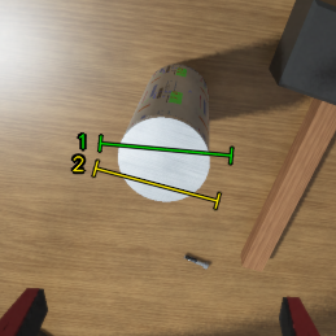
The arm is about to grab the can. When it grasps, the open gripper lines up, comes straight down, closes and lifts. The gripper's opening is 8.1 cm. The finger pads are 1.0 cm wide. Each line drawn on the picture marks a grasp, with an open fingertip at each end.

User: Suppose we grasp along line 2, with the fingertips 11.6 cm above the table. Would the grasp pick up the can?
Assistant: No
